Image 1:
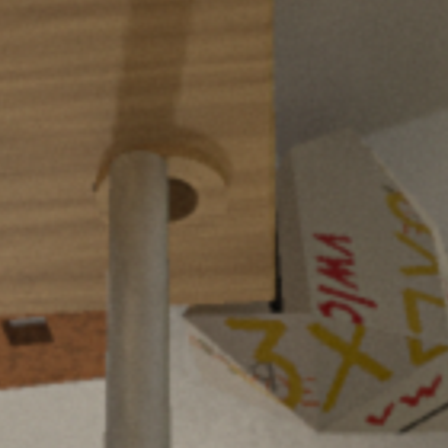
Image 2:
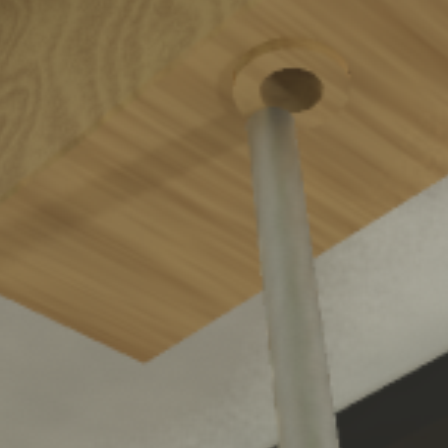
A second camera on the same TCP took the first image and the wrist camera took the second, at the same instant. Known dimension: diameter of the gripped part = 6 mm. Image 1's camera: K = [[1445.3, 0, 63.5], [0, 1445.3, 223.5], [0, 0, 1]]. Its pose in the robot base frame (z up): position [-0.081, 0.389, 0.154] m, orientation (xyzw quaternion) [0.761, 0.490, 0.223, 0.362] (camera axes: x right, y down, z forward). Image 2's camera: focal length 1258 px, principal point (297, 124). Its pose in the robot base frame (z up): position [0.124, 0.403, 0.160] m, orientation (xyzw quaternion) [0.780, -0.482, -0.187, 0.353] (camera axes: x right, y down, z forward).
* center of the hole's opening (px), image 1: (161, 200)
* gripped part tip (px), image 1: (138, 169)
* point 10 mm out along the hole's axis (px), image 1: (164, 274)
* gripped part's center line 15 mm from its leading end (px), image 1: (138, 288)
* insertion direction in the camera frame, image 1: [0.01, -0.77, 0.64]
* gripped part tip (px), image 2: (270, 124)
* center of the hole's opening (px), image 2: (291, 91)
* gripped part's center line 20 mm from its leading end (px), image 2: (285, 251)
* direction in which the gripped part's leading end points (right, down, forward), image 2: [-0.10, -0.72, 0.69]
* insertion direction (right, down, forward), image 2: [-0.05, -0.73, 0.68]
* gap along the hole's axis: 0 mm
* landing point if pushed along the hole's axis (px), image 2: (270, 122)
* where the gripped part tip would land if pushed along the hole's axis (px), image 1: (138, 166)
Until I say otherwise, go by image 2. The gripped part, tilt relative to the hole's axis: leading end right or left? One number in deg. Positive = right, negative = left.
-3.0
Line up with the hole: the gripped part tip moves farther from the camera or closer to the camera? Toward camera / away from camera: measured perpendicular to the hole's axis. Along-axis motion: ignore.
closer
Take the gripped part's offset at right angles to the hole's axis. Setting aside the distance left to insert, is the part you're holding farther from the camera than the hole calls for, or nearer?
Farther
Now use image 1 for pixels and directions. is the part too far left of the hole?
yes
